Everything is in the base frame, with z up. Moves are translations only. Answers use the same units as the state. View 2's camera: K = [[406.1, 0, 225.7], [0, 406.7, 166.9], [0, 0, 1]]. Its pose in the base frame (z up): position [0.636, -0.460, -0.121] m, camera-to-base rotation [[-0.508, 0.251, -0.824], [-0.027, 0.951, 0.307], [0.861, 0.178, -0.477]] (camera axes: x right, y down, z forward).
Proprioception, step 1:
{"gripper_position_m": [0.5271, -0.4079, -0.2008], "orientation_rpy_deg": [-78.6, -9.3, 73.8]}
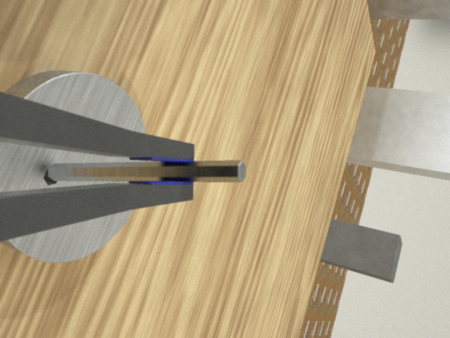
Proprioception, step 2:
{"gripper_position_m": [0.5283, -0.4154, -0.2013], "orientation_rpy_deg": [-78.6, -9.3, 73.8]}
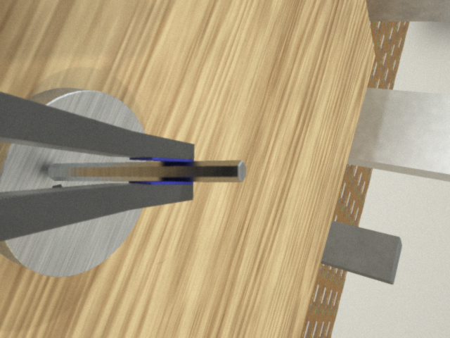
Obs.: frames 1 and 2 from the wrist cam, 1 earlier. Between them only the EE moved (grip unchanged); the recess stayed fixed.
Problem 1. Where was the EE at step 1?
[0.5271, -0.4079, -0.2008]
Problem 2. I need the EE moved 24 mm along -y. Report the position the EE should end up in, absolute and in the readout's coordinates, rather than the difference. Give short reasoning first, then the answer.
Now at [0.5283, -0.4154, -0.2013]
Move by [0.0000, -0.0240, 0.0000]
x: 0.5283 + 0.0000 = 0.5283
y: -0.4154 - 0.0240 = -0.4394
z: -0.2013 + 0.0000 = -0.2013
So: [0.5283, -0.4394, -0.2013]
